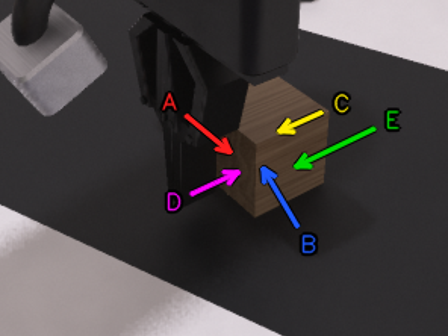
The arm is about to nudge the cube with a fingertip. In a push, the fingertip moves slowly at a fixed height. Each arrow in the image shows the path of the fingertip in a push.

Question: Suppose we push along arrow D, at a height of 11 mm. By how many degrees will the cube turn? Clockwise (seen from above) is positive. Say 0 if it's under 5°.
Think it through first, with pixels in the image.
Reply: The push goes from (192, 193) to (237, 172).
In the image, it goes mostly right.
The center of mass is at (263, 142). Projected to the push's height, it's at (262, 160).
The push's line passes through the center of mass.
Pushing right, through the center of mass, slides it with almost no turn.
Answer: 0
